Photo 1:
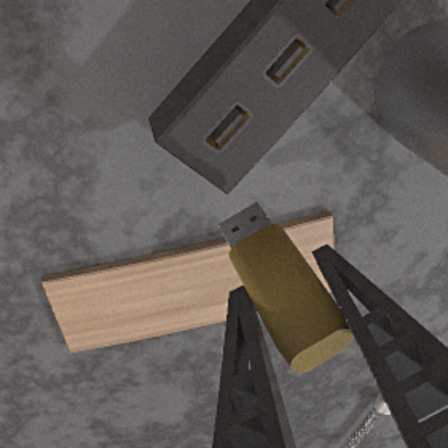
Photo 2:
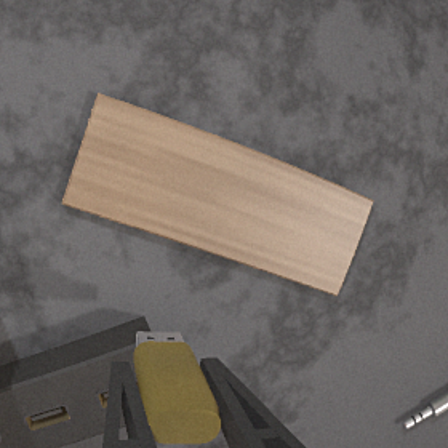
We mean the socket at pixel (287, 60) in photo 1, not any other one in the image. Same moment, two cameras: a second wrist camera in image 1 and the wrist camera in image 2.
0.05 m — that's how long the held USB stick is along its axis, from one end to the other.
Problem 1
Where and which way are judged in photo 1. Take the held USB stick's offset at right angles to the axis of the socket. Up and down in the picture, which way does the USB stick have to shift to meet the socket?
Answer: Up

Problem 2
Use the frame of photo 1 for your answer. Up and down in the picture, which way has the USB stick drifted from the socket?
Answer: Down

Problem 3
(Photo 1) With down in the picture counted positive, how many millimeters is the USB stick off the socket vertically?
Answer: 40.3 mm

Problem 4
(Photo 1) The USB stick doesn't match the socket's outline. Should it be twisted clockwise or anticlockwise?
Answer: anticlockwise

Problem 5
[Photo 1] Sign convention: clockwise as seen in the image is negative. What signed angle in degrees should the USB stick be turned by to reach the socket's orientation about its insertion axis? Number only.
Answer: 22

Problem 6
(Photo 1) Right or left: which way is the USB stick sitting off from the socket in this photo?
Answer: left

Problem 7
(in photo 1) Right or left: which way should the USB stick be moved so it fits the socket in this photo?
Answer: right

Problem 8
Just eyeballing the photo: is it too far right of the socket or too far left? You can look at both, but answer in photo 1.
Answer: It's too far left.

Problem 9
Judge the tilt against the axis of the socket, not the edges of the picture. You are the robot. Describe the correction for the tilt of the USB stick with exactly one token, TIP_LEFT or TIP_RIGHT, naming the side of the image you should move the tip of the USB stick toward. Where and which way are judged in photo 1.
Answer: TIP_RIGHT

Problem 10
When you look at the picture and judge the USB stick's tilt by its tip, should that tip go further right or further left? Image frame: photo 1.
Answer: The tip should go further right.

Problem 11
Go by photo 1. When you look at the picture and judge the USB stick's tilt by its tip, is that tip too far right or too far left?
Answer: The tip is too far left.
